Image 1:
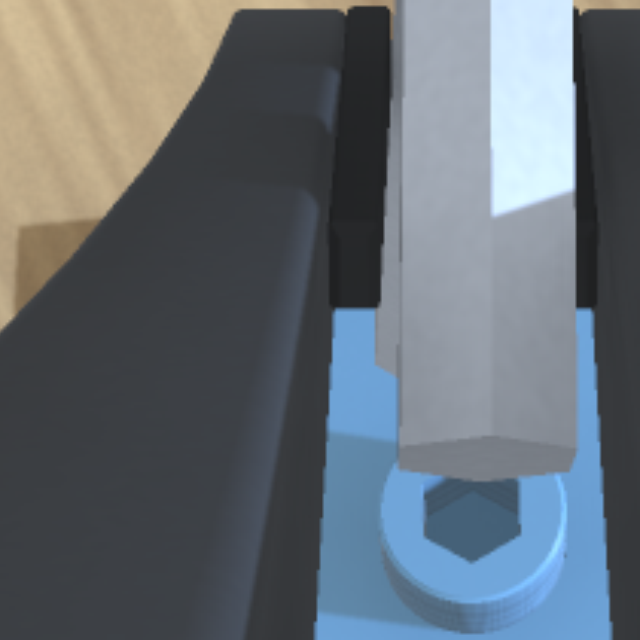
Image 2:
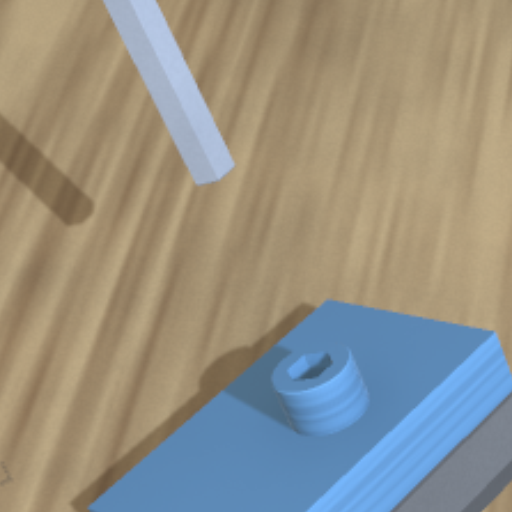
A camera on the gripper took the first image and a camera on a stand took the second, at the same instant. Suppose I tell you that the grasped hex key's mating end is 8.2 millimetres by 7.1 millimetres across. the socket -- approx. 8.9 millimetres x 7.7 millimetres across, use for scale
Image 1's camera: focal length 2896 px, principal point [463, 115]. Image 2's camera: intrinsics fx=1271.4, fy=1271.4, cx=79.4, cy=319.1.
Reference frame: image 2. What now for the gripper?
Tilt the grasped hex key's tail end 5° farther from the camera, pivoting on its tip. Move the grasped hex key 1 mm right and 2 mm closer to the camera. Then slide it straight in.
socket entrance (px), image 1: [471, 508]
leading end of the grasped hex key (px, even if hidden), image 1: [428, 337]
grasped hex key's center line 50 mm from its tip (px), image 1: [462, 70]
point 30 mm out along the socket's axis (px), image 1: [464, 385]
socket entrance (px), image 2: [310, 366]
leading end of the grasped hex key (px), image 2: [214, 172]
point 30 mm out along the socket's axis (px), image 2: [246, 225]
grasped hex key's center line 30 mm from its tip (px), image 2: [137, 16]
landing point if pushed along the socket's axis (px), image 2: [301, 364]
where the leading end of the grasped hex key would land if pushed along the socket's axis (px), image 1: [443, 511]
